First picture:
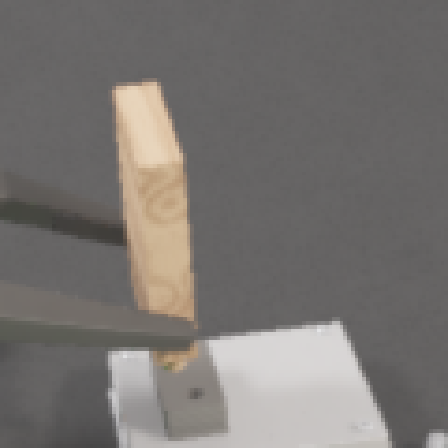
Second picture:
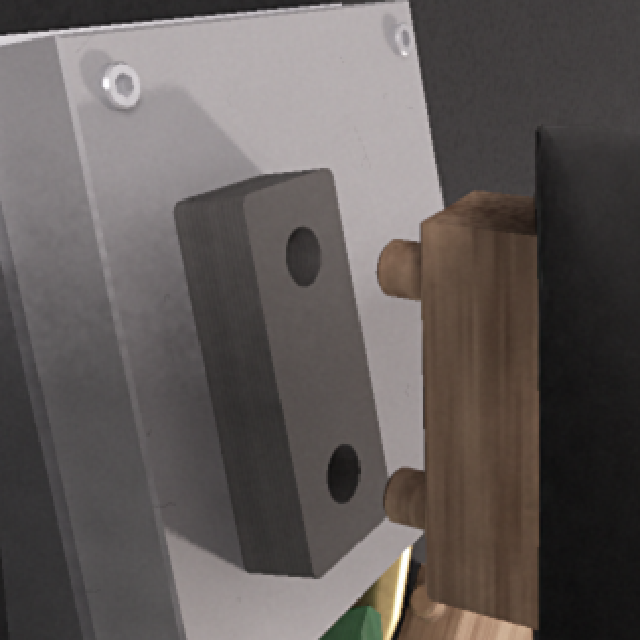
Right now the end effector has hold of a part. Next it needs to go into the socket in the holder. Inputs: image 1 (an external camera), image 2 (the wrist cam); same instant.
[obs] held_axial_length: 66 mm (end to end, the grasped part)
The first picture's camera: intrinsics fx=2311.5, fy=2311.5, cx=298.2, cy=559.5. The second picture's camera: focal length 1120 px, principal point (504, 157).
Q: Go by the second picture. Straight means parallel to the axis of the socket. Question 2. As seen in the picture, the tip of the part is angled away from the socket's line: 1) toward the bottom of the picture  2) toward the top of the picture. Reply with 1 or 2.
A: 2
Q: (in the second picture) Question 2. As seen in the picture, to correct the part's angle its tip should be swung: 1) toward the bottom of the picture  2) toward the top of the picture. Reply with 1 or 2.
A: 1
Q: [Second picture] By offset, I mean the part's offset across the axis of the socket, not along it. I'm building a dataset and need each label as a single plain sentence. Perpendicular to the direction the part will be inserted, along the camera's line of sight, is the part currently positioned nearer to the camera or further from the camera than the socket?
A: It is positioned nearer to the camera.
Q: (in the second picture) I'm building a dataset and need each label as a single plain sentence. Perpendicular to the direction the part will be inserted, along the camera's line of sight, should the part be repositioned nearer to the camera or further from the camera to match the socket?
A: It should be repositioned further from the camera.
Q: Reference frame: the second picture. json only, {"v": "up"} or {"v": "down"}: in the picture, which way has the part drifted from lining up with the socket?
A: {"v": "down"}
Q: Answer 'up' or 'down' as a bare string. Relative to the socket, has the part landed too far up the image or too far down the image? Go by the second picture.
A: down
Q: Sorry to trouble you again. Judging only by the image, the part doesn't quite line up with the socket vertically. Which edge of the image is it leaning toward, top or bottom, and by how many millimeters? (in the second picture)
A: Bottom, 1.7 mm
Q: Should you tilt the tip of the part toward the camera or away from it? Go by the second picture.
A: away
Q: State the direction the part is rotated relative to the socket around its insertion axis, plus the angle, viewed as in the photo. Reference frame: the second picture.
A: counterclockwise, 2°
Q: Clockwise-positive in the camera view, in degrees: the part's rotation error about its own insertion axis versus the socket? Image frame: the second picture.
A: -2°
